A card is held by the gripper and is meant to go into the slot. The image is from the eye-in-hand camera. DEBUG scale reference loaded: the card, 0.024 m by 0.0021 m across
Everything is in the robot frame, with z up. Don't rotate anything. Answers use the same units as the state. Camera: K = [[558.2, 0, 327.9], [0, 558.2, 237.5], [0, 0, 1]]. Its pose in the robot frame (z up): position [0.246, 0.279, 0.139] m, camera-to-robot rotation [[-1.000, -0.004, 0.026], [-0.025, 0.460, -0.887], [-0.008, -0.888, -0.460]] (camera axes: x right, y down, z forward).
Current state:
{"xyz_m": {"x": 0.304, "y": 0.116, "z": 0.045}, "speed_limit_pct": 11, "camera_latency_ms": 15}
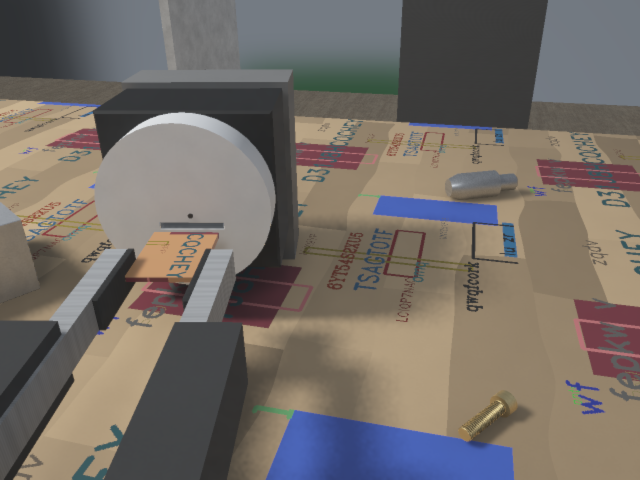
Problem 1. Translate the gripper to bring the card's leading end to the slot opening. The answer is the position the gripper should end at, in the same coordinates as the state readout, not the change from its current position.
{"x": 0.304, "y": 0.109, "z": 0.045}
